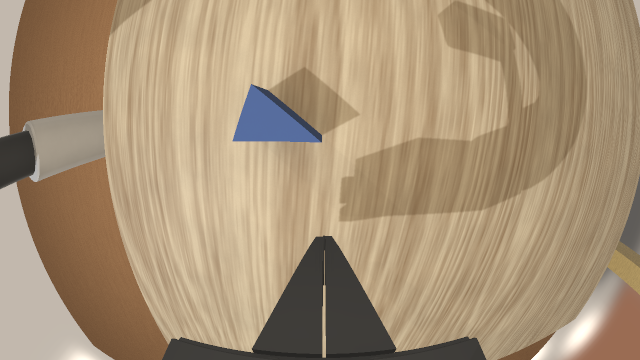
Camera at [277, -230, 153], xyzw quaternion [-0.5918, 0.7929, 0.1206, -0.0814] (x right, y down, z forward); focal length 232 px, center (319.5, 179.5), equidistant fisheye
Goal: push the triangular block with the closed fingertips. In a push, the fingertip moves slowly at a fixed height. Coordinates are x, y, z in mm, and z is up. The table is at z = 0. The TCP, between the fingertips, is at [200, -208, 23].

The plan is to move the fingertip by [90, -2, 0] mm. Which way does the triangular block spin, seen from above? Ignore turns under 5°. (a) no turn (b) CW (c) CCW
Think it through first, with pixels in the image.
The push goes from [324, 241] to [281, 101].
In the image, it goes mostly up.
The center of mass is at [274, 120].
The push's line passes right of the center of mass.
Pushing up, right of the center of mass, turns it counterclockwise.
Answer: c

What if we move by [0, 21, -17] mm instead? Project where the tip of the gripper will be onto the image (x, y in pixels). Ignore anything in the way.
[296, 235]
